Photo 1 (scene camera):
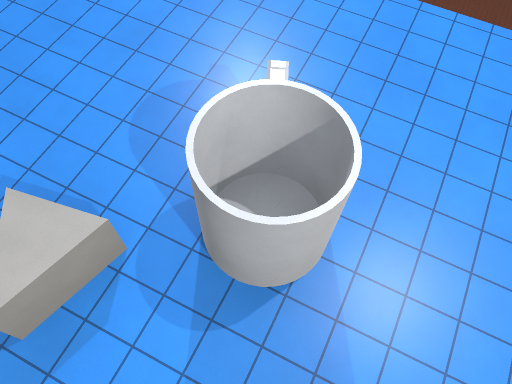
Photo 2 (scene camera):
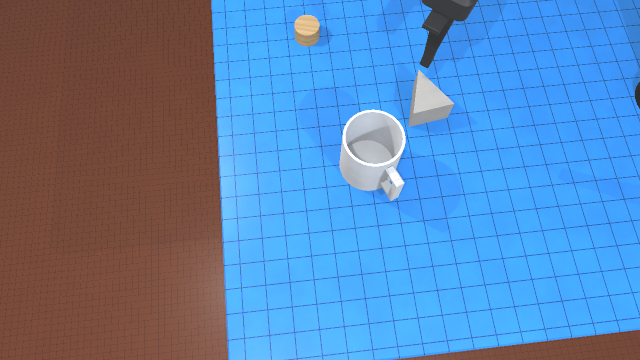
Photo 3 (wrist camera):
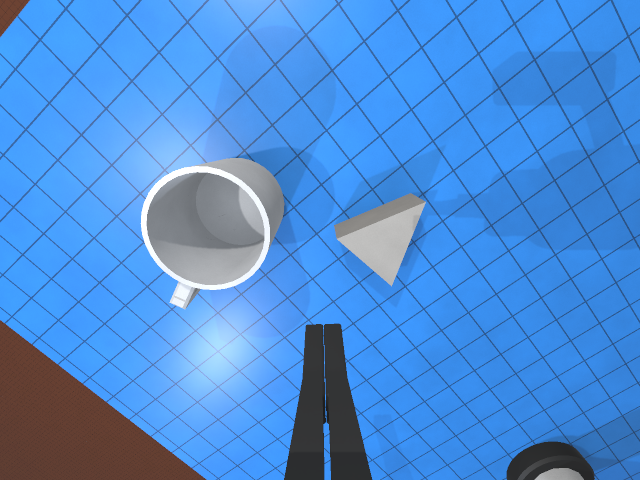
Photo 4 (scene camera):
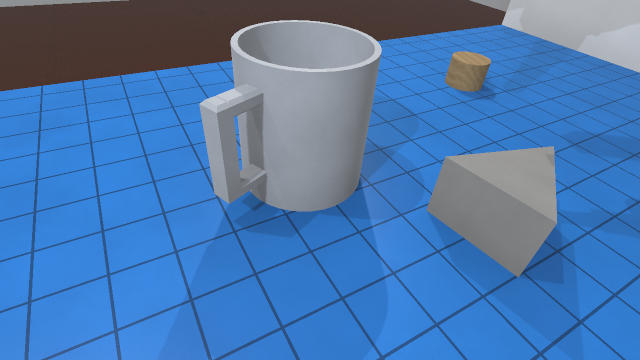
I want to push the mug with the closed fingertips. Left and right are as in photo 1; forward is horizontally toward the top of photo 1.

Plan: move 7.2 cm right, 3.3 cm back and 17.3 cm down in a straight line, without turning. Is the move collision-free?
No.
